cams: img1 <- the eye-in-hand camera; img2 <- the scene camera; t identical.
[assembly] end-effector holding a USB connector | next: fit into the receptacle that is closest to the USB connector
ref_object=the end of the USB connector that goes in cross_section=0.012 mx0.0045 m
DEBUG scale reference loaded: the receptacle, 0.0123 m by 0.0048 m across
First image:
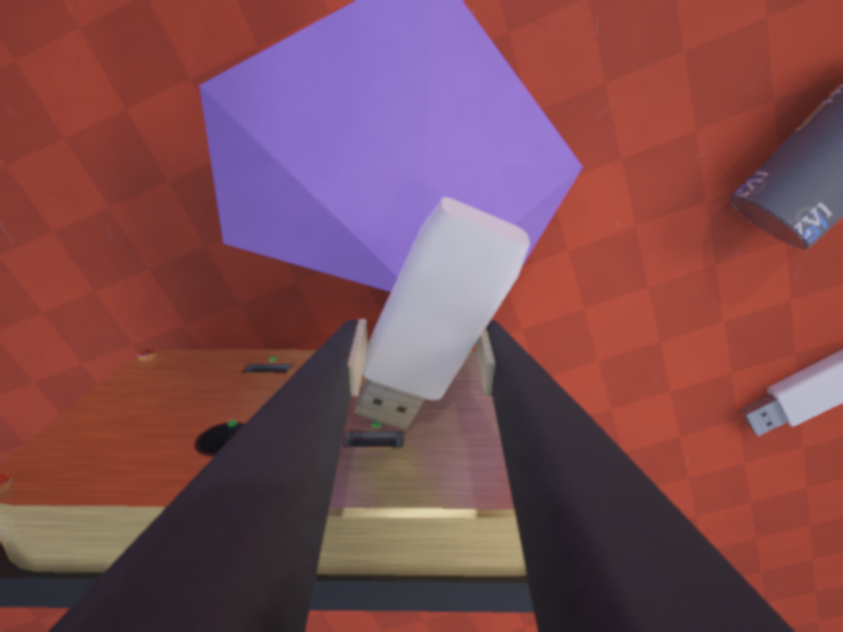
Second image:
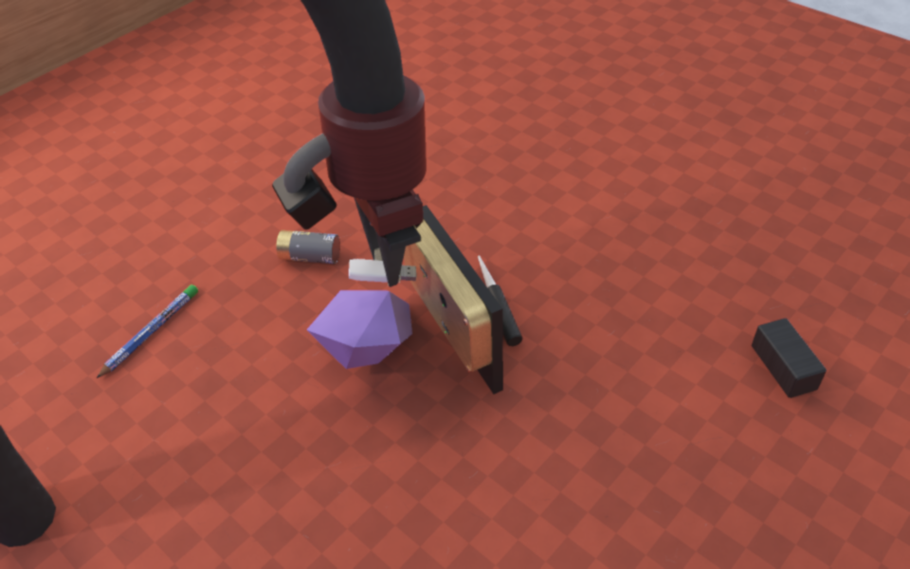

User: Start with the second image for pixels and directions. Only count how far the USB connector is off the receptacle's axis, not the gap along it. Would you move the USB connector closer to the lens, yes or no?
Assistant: Yes

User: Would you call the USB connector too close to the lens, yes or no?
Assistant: No

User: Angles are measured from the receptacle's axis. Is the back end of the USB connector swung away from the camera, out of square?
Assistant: Yes

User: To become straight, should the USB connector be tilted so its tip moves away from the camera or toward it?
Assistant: It should be tilted so its tip moves away from the camera.

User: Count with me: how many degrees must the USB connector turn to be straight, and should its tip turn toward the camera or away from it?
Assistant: 7 degrees, away from the camera.

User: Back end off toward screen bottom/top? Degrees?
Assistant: Toward screen top, 25°

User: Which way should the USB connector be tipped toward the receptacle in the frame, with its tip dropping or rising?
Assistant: rising
